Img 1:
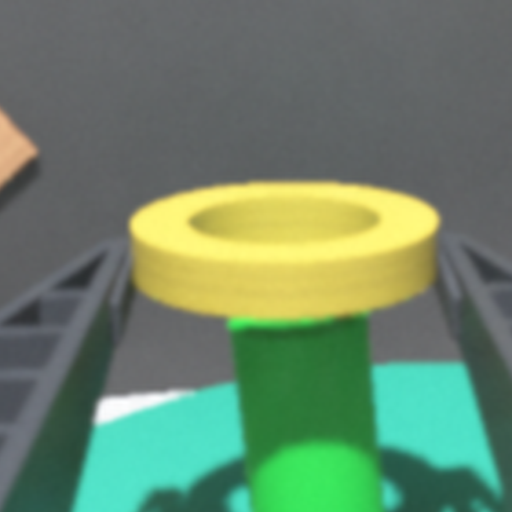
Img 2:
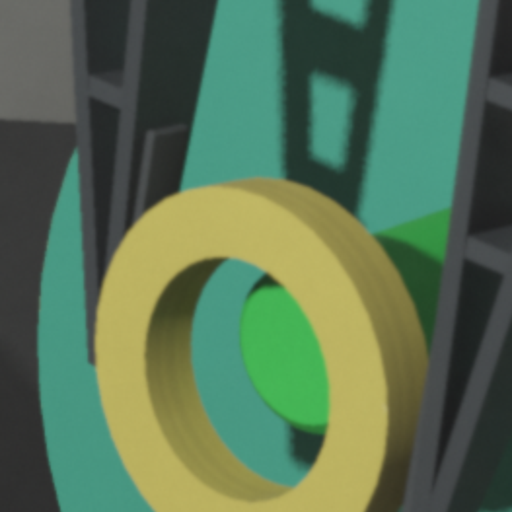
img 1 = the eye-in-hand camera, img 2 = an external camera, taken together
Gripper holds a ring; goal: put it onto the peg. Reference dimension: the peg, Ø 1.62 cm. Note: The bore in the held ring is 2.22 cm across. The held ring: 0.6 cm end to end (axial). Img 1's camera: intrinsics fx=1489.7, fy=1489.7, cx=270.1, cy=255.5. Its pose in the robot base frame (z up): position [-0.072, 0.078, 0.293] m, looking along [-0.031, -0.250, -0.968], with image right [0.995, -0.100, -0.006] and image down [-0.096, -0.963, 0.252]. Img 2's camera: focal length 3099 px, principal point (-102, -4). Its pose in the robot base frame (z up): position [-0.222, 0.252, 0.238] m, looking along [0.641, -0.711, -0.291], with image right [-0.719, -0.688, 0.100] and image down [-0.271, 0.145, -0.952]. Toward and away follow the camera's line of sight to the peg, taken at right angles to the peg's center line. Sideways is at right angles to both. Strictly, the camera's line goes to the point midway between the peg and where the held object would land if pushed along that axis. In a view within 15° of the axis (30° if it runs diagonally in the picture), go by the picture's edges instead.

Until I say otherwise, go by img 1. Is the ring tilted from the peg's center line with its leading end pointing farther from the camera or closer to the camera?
Farther
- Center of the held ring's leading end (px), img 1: (285, 272)
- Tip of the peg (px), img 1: (297, 307)
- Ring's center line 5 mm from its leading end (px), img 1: (284, 230)
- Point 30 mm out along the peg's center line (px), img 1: (271, 49)
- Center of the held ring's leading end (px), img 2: (281, 366)
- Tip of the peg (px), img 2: (301, 351)
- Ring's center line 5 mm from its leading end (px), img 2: (244, 376)
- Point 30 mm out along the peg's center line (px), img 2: (91, 430)
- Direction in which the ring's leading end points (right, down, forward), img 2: [0.74, -0.10, 0.66]
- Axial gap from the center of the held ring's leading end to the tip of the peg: 4.4 mm
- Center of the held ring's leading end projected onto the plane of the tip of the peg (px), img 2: (309, 355)
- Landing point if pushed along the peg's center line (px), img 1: (288, 308)
